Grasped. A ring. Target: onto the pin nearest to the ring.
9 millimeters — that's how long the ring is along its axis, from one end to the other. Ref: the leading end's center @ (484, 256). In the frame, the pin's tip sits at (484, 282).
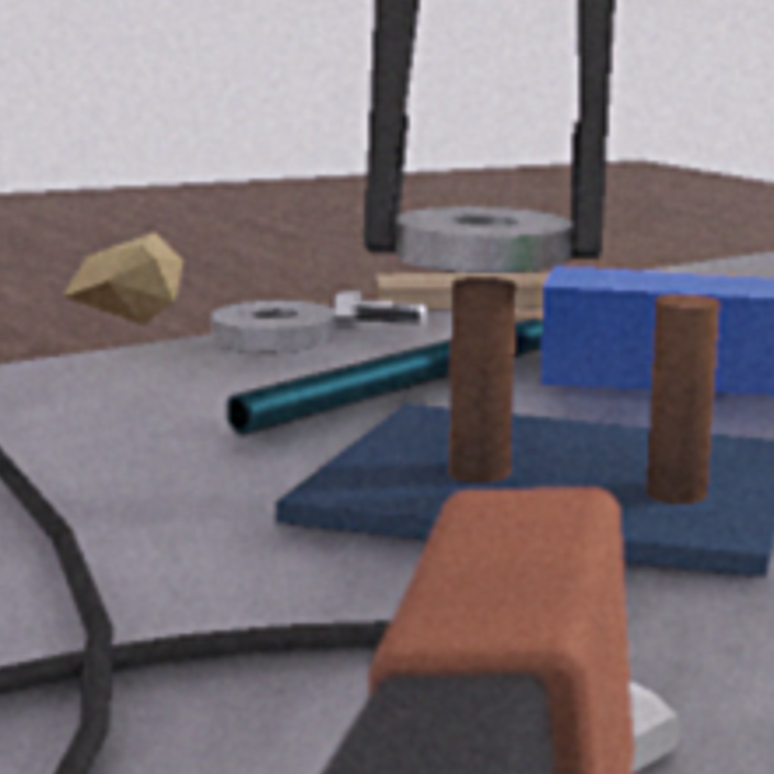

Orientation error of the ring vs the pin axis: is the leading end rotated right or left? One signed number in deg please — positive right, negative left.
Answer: 0
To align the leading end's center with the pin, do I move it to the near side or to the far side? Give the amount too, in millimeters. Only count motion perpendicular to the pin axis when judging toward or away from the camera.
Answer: Unclear from this view: probably between 13.0 mm to the near side and 4.0 mm to the far side. I'd look again from closer, or from another side.
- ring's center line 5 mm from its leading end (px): (485, 235)
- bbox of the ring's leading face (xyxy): [396, 240, 570, 273]
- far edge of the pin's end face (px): (484, 276)
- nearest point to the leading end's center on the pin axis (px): (484, 255)
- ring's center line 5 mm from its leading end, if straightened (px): (485, 235)
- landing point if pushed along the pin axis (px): (484, 283)
